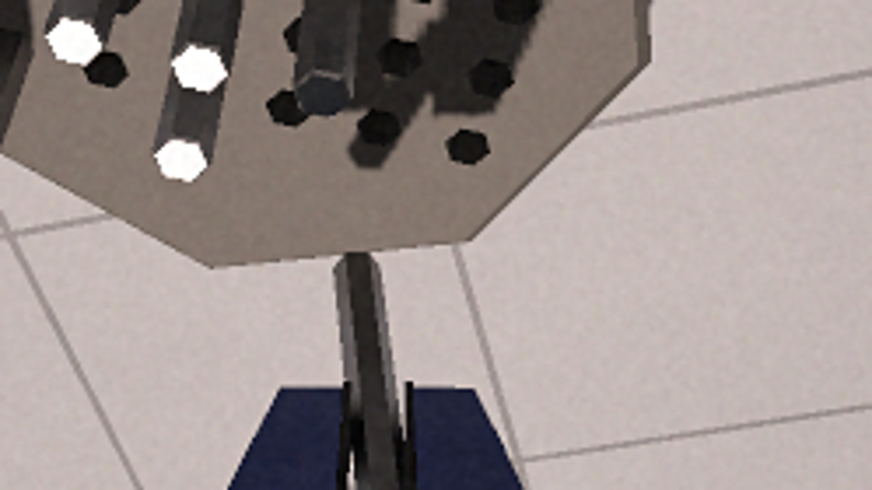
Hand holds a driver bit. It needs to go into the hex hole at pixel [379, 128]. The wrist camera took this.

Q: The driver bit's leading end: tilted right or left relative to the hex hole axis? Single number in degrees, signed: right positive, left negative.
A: -7
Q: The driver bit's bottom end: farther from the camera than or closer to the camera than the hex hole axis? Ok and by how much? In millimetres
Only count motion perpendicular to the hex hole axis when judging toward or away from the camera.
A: 8.5 mm farther
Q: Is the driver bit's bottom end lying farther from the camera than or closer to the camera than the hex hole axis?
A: Farther
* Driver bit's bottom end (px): (356, 266)
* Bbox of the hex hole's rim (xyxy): [356, 109, 401, 146]
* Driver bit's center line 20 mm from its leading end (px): (371, 391)
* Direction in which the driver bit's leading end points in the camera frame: [-0.10, -0.65, 0.76]
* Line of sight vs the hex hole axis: 35°
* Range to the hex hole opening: 19.2 cm
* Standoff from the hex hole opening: 14.5 mm
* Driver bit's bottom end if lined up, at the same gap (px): (374, 206)
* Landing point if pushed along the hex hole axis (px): (361, 186)
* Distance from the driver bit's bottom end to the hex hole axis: 8.6 mm
